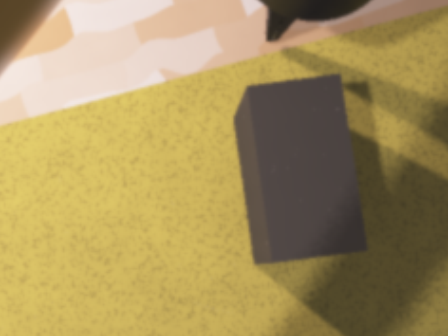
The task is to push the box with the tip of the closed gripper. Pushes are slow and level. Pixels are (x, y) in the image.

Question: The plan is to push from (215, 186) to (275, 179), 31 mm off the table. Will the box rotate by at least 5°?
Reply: No
